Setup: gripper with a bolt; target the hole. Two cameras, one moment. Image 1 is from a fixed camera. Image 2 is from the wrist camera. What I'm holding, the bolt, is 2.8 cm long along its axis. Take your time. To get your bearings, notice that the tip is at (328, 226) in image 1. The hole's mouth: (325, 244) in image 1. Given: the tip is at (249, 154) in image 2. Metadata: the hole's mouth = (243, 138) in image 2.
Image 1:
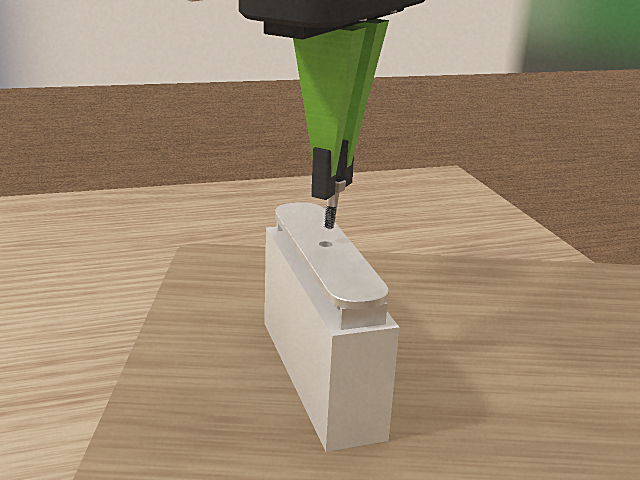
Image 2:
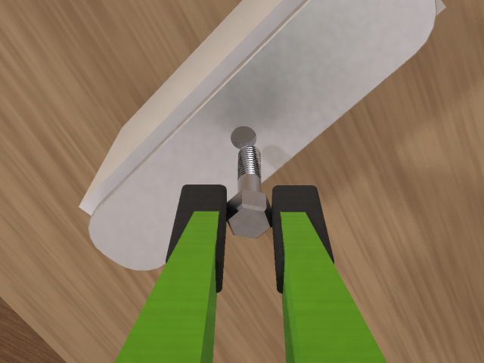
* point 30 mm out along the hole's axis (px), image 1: (328, 190)
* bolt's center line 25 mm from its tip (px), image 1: (335, 183)
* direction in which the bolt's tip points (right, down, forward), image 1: [-0.13, 0.89, 0.44]
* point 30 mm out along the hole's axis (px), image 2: (242, 194)
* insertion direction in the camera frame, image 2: [0.01, -0.51, 0.86]
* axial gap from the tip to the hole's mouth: 9 mm
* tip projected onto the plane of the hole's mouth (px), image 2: (249, 138)
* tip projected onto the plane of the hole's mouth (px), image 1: (327, 243)

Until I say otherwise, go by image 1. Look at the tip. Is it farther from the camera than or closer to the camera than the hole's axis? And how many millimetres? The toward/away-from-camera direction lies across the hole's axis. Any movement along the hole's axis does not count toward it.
farther, 1 mm

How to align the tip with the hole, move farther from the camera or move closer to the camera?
closer

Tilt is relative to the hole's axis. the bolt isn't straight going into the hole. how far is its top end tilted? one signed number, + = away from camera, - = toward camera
-3°

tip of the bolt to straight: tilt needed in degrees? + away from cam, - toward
-3°

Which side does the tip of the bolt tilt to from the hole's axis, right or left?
left

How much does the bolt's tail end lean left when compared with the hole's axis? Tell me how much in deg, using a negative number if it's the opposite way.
-5
